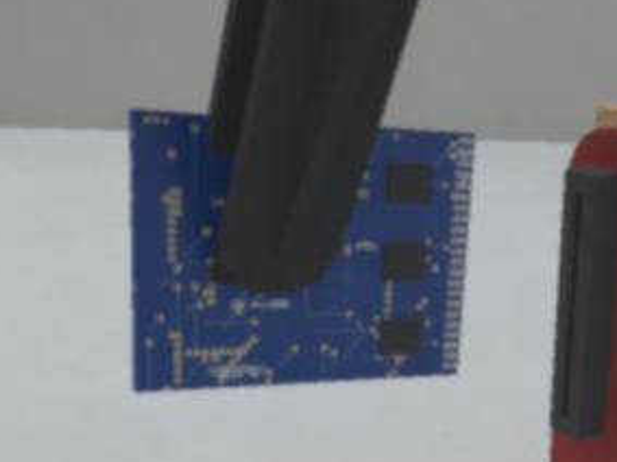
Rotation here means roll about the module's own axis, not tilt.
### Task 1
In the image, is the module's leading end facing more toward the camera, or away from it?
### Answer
Away
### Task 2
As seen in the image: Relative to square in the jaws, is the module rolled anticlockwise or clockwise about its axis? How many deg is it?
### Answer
Anticlockwise, 27°
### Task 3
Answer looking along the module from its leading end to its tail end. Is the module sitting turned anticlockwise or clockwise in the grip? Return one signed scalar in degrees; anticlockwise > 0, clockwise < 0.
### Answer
-27
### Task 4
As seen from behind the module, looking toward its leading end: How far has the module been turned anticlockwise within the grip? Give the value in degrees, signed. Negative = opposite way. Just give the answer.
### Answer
27
